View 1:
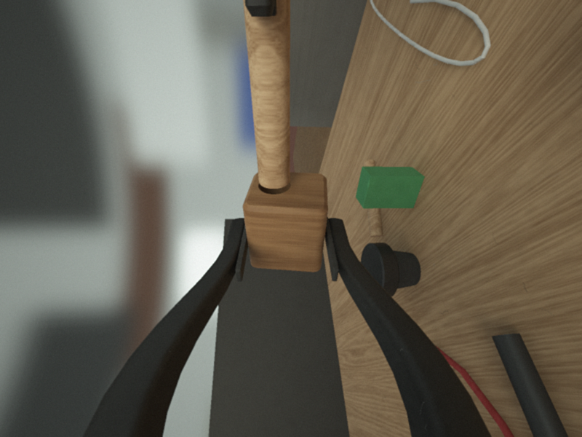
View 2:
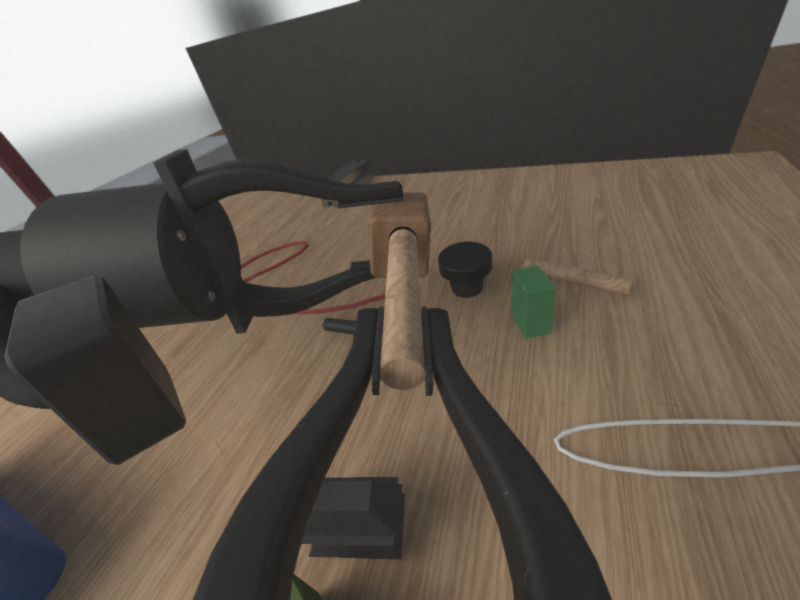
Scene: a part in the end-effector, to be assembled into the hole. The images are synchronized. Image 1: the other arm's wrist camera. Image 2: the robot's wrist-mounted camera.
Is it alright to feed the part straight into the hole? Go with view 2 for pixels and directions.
Yes. It's lined up and straight, so slide it straight in.
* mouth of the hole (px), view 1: (274, 185)
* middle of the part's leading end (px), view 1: (274, 180)
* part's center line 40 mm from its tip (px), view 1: (269, 63)
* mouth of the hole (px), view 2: (402, 239)
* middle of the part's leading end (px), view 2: (403, 242)
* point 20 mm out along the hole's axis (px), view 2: (402, 261)
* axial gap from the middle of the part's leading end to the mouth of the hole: 2.3 mm
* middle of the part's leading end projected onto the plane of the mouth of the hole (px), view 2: (403, 239)
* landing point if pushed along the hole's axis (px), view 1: (274, 185)
